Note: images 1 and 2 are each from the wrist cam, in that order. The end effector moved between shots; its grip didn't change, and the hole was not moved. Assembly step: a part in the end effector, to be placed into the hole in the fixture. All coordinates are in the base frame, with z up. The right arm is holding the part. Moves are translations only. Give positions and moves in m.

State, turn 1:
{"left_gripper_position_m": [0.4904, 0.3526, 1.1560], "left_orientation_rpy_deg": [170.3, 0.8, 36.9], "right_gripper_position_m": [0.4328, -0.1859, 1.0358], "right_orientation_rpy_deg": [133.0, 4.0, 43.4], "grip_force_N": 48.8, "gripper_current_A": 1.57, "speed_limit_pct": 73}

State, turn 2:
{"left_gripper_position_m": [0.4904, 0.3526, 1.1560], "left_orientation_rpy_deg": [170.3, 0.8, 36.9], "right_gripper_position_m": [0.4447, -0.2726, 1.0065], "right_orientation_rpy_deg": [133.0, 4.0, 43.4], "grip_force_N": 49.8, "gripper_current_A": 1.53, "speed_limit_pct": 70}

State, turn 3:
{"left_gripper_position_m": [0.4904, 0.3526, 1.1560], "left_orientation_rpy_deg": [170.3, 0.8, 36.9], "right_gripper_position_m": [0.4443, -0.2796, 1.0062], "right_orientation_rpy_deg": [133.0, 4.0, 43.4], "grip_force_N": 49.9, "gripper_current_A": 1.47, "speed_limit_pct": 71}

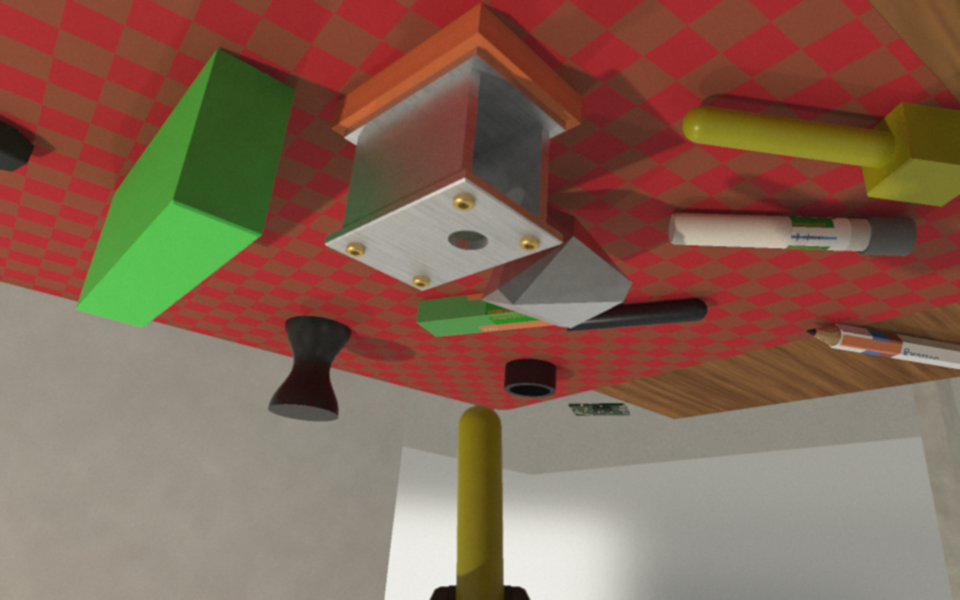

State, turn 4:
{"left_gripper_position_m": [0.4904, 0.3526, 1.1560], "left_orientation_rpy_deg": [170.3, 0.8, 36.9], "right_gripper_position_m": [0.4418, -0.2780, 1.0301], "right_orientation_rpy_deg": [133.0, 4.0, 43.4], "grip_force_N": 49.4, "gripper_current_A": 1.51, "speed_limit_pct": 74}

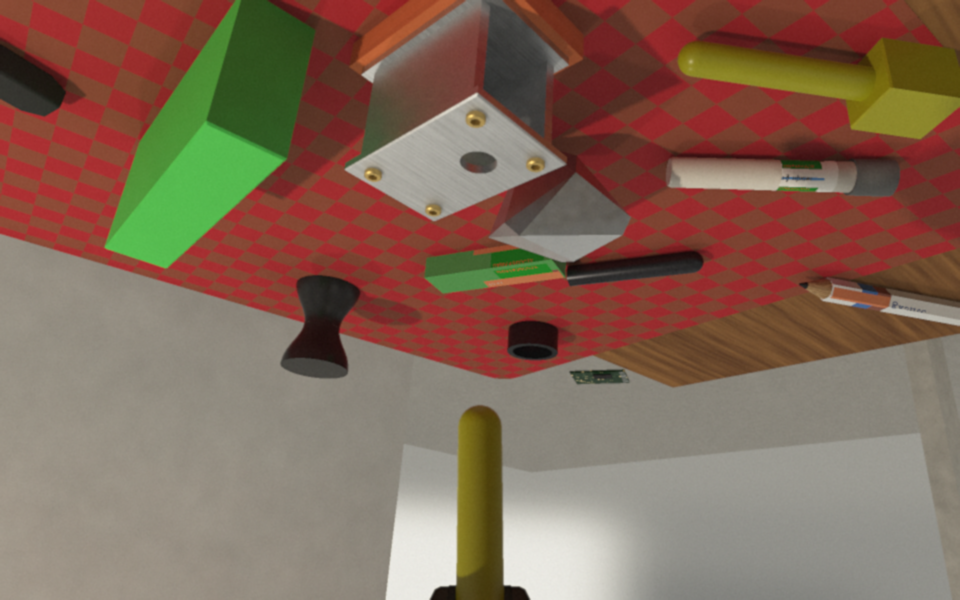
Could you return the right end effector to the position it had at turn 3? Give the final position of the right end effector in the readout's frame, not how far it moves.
[0.4443, -0.2796, 1.0062]
